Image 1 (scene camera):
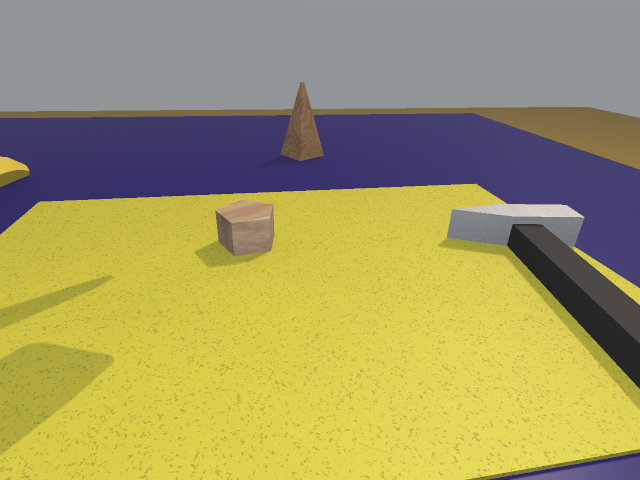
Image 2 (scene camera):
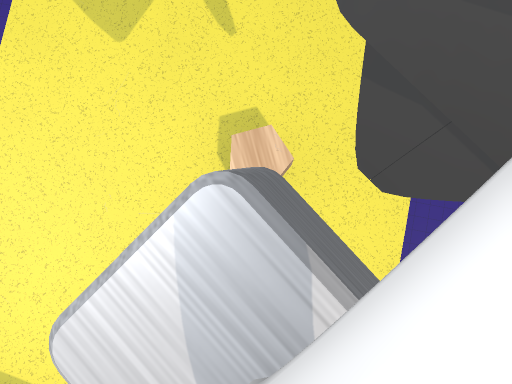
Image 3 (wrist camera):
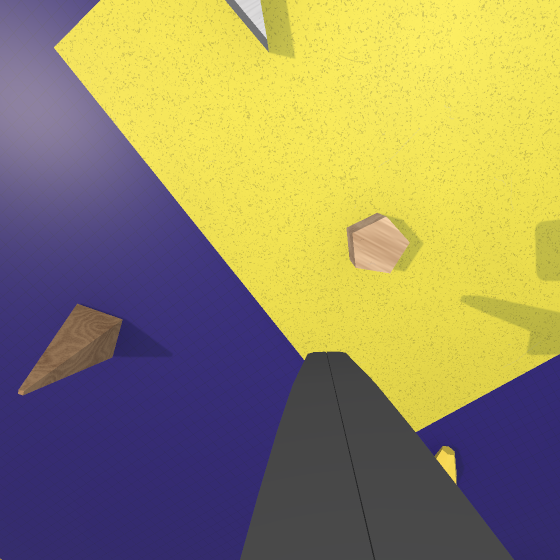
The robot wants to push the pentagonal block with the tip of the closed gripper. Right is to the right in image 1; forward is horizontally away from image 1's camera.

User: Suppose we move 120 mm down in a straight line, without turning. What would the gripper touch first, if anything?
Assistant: Nothing
